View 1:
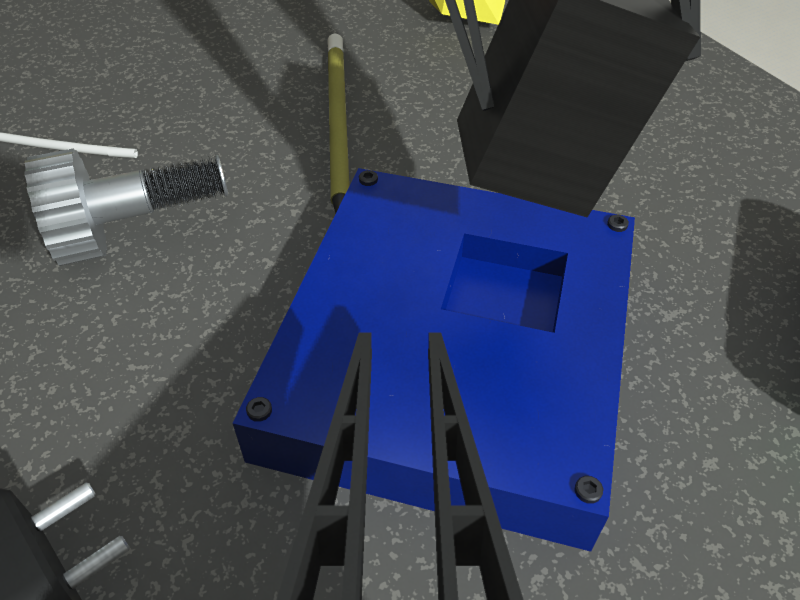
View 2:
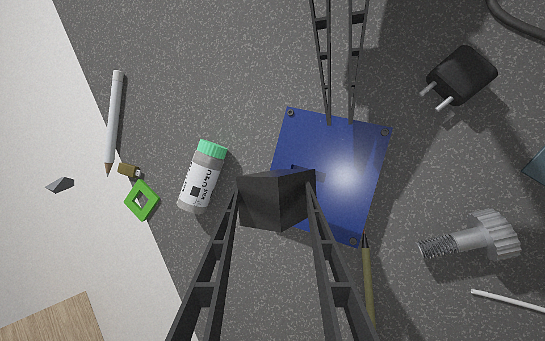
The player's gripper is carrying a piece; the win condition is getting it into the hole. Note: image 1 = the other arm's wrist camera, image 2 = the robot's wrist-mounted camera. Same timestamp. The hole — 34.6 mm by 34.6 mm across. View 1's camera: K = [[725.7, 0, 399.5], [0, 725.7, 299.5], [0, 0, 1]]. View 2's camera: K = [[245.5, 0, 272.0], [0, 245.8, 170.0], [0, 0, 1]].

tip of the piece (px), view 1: (519, 166)
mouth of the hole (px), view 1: (506, 280)
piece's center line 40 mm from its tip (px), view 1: (592, 27)
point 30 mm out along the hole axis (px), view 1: (518, 208)
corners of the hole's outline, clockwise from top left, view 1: (464, 233), (568, 253), (554, 332), (440, 309)
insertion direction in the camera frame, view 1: [-0.01, 0.66, 0.75]
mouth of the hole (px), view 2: (304, 186)
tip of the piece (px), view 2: (297, 189)
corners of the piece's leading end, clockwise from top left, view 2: (278, 169), (315, 168), (317, 212), (280, 208)
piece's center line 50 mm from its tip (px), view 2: (257, 203)
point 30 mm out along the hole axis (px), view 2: (298, 187)
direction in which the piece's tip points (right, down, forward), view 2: [0.57, -0.10, 0.81]
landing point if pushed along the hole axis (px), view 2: (305, 187)
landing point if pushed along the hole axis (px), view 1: (501, 277)
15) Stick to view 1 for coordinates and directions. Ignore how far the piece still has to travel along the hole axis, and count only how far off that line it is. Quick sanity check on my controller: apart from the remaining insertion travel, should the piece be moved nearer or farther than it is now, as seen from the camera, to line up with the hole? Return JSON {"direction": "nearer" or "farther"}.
{"direction": "nearer"}
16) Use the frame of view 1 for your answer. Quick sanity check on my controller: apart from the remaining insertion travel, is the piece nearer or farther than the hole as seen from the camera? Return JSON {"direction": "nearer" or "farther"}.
{"direction": "farther"}
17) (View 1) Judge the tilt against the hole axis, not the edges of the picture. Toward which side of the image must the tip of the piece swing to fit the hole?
Right
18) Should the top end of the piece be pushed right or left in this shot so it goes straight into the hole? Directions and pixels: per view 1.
Left.
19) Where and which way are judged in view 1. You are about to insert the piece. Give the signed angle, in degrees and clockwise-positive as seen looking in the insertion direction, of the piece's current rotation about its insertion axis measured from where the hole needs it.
-16°
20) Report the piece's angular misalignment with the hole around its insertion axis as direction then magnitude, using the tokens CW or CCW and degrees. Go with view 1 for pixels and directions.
CCW 16
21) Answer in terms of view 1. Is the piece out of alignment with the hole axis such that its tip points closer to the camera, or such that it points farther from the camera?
closer
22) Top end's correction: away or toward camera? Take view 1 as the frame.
toward
